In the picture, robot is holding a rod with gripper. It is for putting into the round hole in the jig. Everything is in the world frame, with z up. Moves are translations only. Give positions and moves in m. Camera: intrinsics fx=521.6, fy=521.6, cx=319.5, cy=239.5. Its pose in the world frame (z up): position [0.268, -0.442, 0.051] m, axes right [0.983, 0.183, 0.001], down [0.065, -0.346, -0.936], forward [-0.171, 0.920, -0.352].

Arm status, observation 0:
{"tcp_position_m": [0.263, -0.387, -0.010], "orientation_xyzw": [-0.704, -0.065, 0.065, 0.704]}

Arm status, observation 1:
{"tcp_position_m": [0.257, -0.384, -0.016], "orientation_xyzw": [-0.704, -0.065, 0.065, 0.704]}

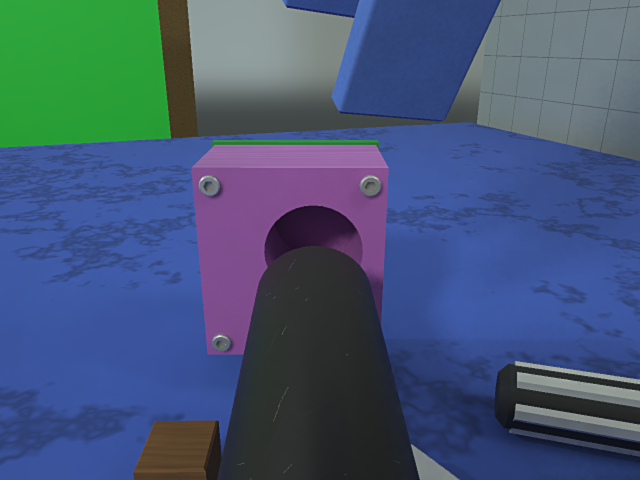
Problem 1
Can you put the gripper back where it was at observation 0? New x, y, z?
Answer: [0.263, -0.387, -0.010]
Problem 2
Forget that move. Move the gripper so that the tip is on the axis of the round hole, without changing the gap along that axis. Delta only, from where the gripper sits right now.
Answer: [-0.001, 0.000, 0.001]
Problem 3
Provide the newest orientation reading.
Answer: [-0.704, -0.065, 0.065, 0.704]
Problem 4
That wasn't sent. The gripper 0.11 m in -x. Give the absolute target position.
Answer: [0.147, -0.384, -0.016]
